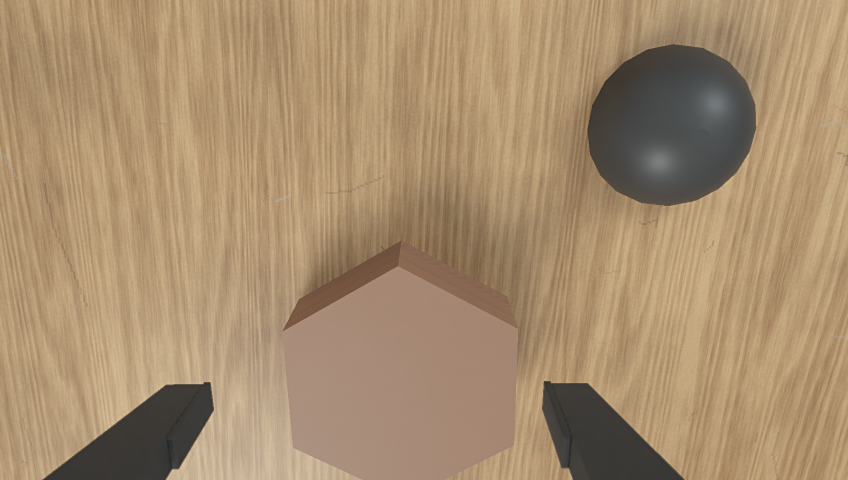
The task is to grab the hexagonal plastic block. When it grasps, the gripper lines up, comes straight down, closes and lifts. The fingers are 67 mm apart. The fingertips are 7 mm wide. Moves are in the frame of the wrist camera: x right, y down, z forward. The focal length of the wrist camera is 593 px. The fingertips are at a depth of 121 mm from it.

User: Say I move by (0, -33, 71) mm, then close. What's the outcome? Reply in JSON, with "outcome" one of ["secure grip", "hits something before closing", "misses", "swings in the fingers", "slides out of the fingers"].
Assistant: {"outcome": "misses"}

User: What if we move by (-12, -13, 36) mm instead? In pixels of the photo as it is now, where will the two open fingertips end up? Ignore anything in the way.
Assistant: (217, 310) and (471, 309)

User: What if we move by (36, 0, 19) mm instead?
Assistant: (393, 374) and (678, 373)

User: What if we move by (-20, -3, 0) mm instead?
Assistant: (115, 382) and (445, 381)

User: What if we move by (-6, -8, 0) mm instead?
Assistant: (183, 353) and (513, 352)

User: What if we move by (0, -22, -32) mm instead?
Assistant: (137, 305) and (585, 303)
